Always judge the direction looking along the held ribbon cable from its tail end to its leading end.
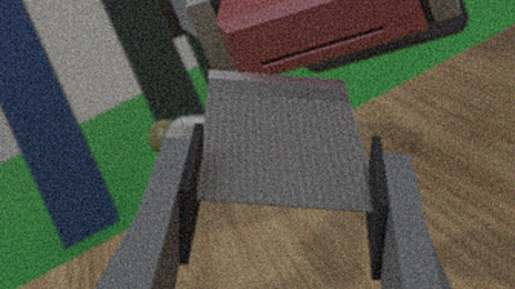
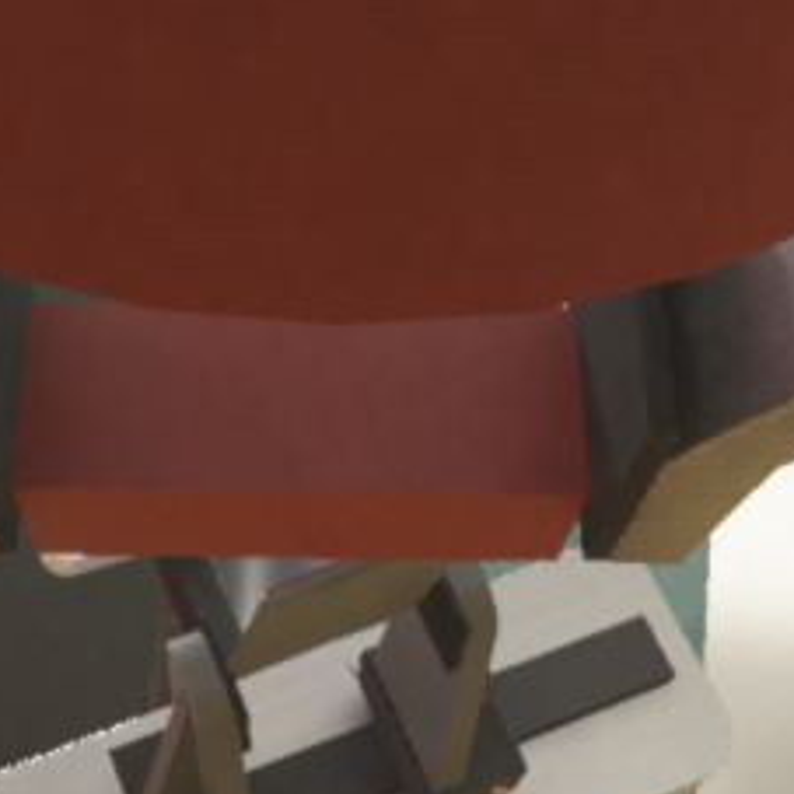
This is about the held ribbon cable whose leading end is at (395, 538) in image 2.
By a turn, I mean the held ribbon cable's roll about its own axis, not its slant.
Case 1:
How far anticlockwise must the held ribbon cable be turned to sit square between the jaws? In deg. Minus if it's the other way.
3
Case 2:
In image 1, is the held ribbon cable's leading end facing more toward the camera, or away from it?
Away
